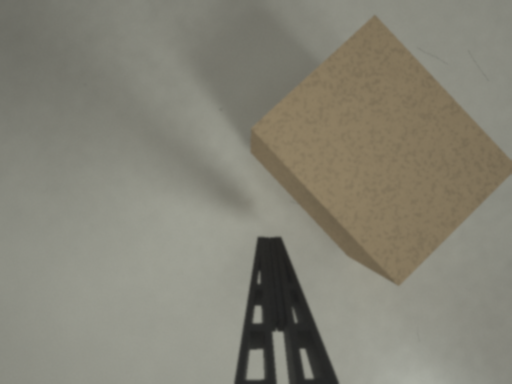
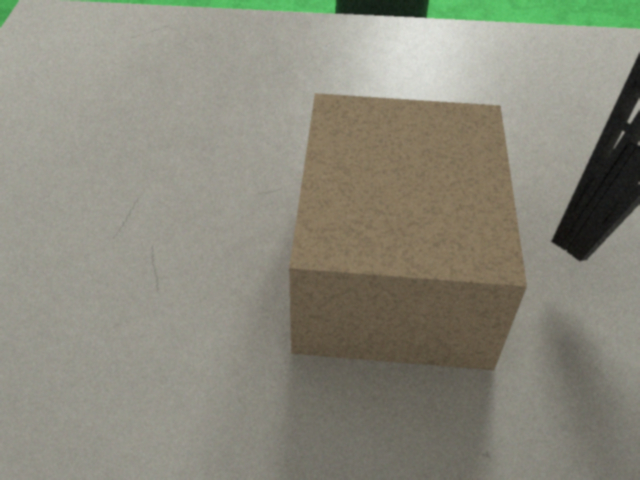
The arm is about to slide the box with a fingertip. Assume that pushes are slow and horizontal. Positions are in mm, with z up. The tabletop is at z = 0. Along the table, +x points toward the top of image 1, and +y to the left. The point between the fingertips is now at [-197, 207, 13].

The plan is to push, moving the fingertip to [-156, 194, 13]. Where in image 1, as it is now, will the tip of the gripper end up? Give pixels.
[295, 158]

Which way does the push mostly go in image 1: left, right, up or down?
up

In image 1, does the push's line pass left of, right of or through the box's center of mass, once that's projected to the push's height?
Left of it

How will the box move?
It slides, and turns clockwise by about 20° (seen from above).

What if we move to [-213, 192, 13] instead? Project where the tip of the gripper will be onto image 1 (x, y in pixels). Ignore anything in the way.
[299, 275]

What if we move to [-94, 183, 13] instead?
[316, 34]

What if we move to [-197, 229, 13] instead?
[223, 242]

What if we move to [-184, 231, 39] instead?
[211, 219]

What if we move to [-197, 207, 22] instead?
[270, 245]

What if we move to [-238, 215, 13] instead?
[253, 327]

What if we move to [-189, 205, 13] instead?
[274, 224]
